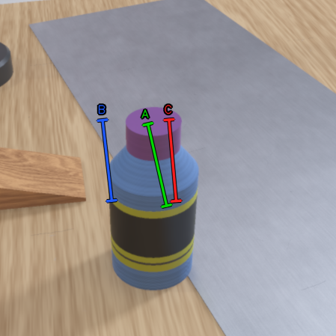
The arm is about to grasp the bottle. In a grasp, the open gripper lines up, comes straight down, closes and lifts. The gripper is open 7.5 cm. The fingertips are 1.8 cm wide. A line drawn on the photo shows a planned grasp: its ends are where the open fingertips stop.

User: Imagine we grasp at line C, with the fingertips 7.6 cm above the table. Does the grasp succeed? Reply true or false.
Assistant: true
